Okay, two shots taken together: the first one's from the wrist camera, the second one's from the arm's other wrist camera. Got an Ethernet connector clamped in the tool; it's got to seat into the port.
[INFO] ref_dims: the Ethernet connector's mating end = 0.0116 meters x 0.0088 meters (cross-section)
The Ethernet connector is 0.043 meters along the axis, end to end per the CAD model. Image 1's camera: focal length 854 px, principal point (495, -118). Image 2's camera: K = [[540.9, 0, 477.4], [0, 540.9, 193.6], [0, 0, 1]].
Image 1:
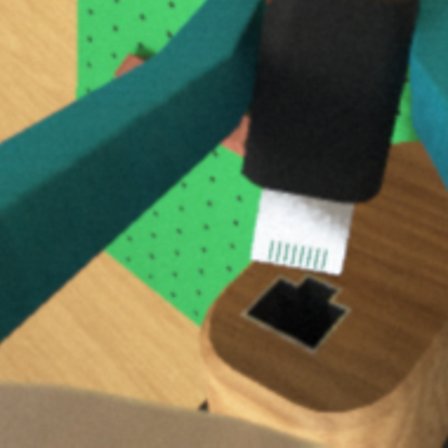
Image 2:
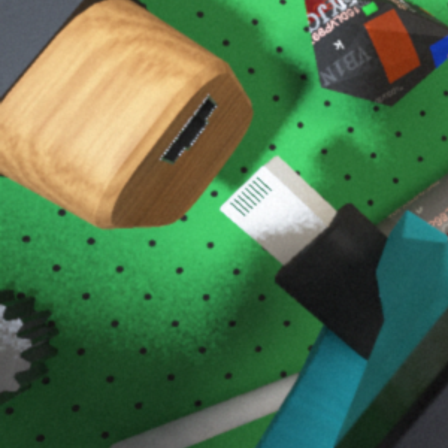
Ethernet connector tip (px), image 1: (300, 248)
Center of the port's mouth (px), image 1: (296, 312)
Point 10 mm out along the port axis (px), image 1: (290, 257)
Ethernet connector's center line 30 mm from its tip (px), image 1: (335, 62)
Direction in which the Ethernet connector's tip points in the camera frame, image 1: [-0.22, 0.91, 0.35]
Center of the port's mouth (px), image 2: (190, 130)
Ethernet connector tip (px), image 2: (248, 181)
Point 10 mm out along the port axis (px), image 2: (242, 162)
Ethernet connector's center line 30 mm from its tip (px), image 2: (370, 292)
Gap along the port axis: 12.6 mm
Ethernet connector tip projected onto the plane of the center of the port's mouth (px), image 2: (182, 140)
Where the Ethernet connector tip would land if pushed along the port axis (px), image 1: (308, 318)
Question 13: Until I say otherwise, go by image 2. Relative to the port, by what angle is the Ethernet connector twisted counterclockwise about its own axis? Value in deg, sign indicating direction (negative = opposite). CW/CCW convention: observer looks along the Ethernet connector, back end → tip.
+28
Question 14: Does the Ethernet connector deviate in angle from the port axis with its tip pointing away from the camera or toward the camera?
Toward
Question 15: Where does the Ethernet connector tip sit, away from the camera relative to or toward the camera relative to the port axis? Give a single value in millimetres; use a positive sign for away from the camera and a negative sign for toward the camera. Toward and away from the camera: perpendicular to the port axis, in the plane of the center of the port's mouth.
-0.1
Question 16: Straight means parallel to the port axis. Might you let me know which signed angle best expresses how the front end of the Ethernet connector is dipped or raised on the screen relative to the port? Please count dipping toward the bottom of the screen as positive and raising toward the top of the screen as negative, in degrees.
-11°
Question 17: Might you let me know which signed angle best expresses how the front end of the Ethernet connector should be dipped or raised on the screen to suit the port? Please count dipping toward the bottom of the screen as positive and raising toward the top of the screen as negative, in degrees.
+11°
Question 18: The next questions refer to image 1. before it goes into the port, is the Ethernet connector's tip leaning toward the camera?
no
